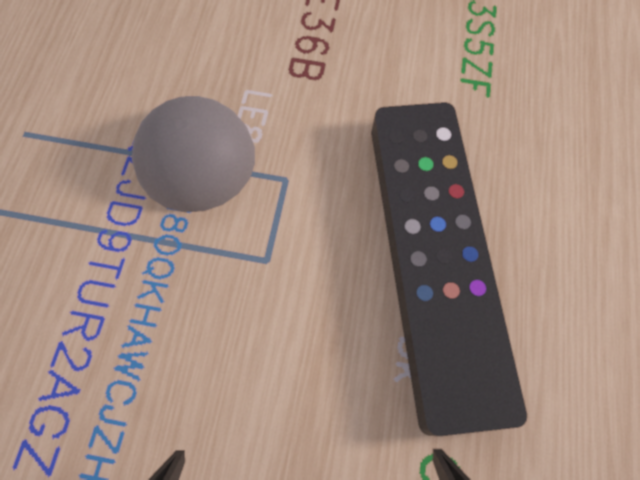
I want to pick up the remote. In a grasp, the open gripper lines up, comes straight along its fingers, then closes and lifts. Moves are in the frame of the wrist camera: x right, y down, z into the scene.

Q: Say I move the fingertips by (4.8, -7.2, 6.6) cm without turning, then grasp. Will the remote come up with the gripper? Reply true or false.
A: false

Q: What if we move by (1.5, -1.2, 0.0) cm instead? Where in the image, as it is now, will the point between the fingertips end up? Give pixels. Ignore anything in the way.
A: (357, 415)

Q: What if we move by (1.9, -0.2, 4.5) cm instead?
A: (358, 402)

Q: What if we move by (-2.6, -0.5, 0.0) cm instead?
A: (224, 440)

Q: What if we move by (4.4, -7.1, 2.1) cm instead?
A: (436, 227)

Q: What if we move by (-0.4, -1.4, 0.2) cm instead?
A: (296, 406)

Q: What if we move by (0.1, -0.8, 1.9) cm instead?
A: (313, 410)
